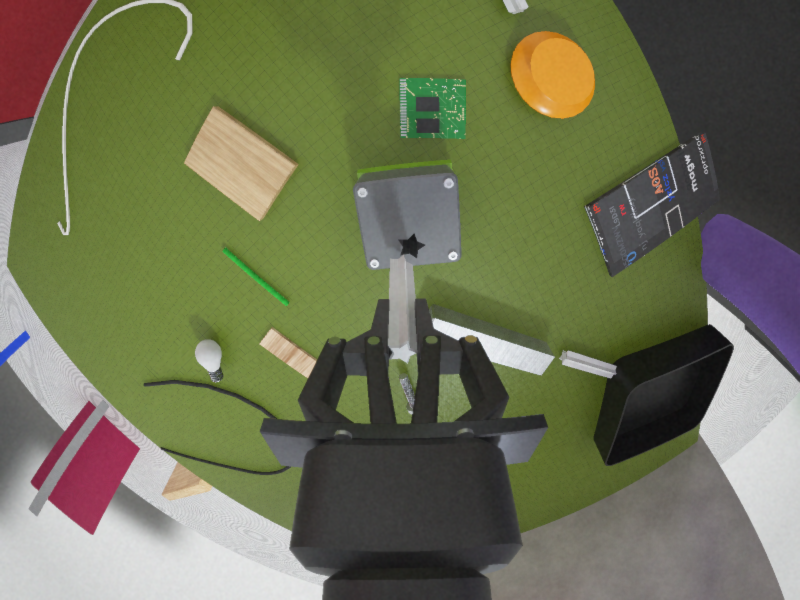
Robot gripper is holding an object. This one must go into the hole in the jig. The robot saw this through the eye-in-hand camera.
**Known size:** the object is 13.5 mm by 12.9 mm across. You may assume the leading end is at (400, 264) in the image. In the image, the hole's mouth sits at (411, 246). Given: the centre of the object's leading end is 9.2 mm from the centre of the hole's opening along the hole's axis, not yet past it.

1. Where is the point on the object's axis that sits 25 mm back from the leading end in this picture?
(400, 288)
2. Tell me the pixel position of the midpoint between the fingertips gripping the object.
(402, 310)
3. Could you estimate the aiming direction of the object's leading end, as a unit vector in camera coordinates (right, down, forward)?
[-0.02, -0.59, 0.81]
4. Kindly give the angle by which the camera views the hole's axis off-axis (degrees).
23.8
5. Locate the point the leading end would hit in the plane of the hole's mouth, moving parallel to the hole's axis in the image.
(400, 257)
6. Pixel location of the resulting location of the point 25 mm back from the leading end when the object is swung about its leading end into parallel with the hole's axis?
(399, 286)
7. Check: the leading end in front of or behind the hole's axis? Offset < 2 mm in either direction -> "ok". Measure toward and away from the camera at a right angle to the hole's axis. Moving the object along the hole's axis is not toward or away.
Behind
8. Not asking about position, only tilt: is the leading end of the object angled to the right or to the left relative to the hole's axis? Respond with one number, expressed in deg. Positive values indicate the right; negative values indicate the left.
-1.2
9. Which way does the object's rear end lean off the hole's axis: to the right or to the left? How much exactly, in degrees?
1.2 degrees right
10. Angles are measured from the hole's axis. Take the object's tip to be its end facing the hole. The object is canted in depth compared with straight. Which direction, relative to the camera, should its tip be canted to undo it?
Away from the camera
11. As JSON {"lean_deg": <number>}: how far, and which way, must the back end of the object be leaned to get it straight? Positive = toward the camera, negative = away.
{"lean_deg": 3.1}
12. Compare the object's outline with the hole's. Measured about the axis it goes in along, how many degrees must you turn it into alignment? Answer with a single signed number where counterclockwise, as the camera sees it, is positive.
+6.1 degrees
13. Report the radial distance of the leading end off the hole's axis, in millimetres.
9.6
